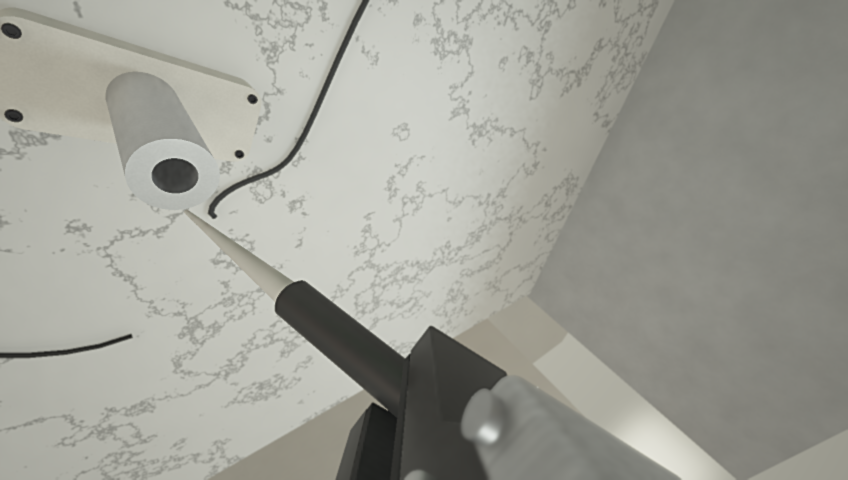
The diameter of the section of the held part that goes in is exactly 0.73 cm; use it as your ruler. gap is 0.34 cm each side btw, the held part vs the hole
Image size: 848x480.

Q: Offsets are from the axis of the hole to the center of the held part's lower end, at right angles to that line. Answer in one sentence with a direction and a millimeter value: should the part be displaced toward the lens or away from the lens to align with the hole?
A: It should be displaced 0.8 mm away from the lens.
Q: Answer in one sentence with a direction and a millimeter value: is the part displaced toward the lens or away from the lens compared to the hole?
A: It is displaced 0.8 mm toward the lens.
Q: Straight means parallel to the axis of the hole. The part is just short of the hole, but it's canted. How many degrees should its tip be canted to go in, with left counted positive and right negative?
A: -17.3°
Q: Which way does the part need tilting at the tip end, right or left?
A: Right
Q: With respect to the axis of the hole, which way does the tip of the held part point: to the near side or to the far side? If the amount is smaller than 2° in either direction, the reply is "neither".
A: near side
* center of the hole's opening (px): (175, 176)
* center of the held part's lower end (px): (186, 211)
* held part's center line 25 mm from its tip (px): (234, 251)
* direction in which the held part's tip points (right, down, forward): [-0.80, -0.49, 0.36]
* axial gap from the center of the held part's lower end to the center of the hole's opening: 2.46 cm
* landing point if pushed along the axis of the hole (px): (171, 174)
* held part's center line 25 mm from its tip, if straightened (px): (206, 259)
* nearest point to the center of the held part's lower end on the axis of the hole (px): (191, 212)
